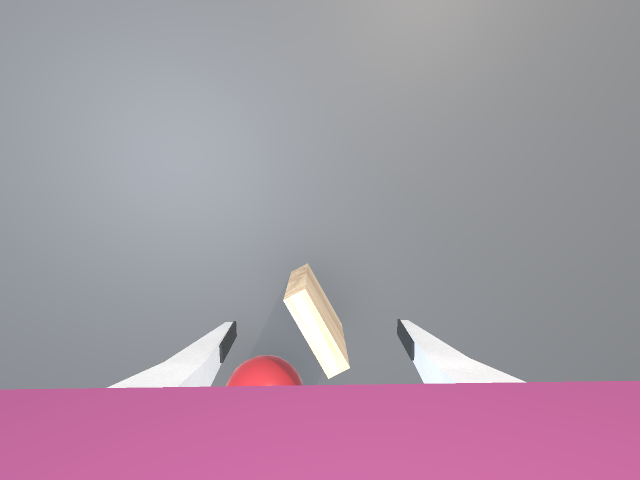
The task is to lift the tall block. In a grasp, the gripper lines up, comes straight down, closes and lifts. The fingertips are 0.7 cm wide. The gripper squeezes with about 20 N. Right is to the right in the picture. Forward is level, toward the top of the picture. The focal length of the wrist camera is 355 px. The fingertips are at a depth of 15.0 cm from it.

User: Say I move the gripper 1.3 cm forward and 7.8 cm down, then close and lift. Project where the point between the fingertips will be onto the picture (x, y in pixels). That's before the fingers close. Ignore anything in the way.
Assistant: (316, 259)

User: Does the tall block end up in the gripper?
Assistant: No

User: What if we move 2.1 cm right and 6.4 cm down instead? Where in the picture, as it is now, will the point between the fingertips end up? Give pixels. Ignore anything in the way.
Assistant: (351, 285)
